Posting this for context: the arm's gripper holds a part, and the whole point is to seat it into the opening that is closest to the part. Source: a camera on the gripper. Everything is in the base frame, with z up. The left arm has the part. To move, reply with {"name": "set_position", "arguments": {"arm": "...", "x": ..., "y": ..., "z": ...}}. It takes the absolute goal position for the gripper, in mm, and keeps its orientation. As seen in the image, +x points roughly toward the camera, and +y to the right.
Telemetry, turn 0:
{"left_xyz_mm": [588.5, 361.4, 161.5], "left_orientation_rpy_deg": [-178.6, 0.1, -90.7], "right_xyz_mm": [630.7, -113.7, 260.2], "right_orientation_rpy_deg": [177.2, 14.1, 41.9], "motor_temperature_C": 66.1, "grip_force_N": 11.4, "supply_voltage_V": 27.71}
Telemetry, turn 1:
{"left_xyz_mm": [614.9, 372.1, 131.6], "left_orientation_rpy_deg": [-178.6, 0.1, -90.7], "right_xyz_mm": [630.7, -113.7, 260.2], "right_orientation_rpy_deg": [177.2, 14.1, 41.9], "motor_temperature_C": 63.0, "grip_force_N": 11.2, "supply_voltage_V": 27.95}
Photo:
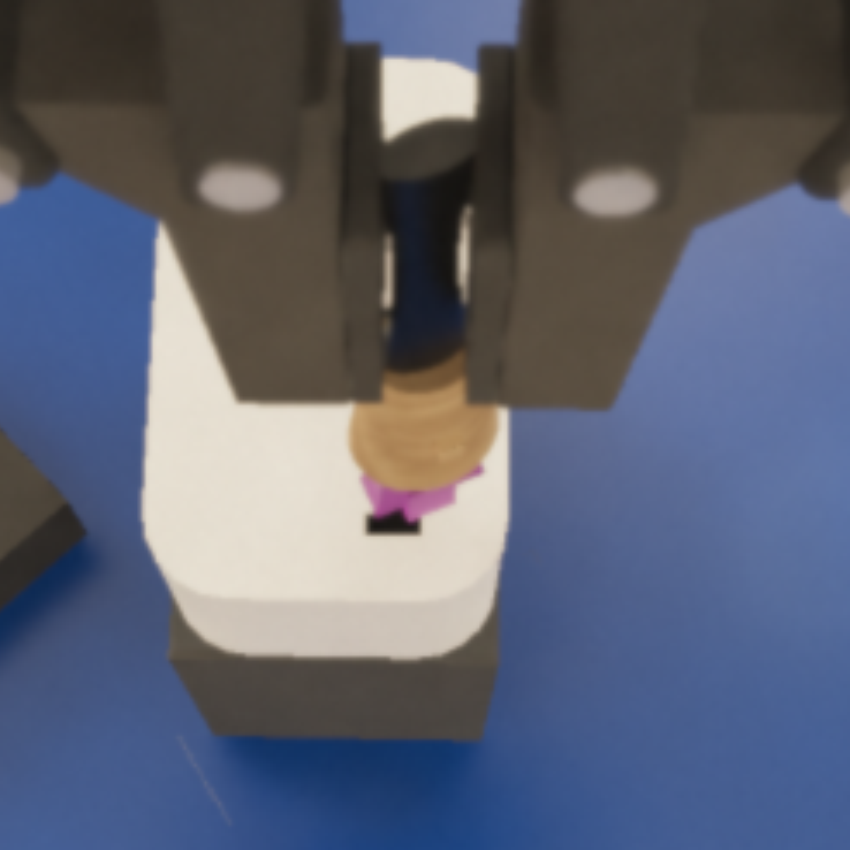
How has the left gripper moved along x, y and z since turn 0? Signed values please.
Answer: [26.4, 10.7, -29.9]
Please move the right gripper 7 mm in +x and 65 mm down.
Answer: {"name": "set_position", "arguments": {"arm": "right", "x": 637.7, "y": -113.7, "z": 195.2}}
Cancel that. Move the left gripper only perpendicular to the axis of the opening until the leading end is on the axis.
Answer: {"name": "set_position", "arguments": {"arm": "left", "x": 614.8, "y": 369.1, "z": 131.6}}
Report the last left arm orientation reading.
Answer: [-178.6, 0.1, -90.7]
